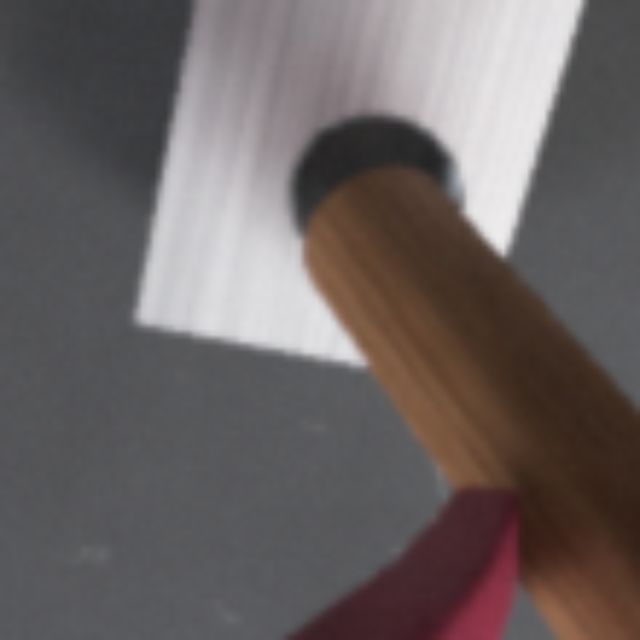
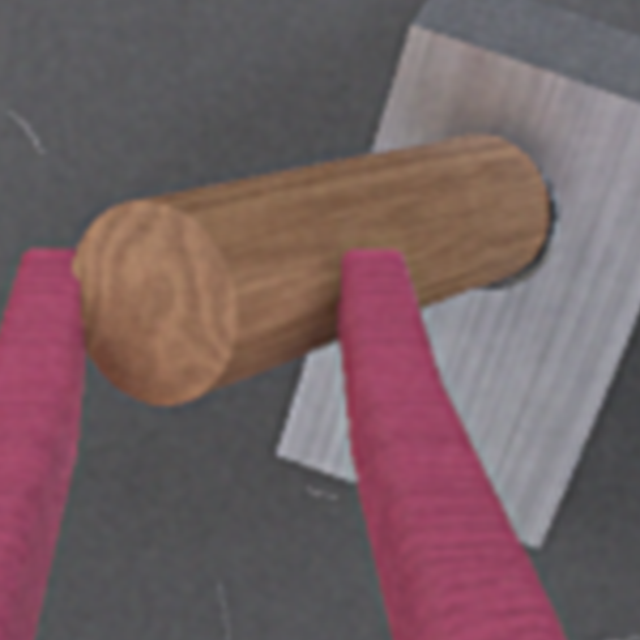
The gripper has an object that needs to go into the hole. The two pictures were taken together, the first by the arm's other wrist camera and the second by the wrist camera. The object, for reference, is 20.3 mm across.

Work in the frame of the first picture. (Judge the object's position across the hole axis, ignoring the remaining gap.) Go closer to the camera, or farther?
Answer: Closer.
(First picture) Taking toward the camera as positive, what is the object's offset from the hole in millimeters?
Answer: -3 mm
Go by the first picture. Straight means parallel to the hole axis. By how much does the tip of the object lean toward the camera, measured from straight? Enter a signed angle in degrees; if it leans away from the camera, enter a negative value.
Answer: 13°
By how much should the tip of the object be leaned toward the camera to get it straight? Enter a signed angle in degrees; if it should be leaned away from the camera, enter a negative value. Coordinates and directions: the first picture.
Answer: -13°
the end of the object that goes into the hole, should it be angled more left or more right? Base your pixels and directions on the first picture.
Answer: right
